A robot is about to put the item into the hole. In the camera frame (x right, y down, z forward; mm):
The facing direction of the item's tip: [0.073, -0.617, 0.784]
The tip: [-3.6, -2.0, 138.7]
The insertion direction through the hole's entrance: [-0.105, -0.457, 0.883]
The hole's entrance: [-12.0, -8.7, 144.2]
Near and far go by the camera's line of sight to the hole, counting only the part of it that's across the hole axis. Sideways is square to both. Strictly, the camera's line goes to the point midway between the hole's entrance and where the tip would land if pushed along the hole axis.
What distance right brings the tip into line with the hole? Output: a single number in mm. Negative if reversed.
-7.2
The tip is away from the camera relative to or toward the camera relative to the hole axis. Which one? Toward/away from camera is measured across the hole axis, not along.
Away
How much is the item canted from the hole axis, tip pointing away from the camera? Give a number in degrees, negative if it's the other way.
-10
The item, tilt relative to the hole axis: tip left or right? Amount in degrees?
11° right
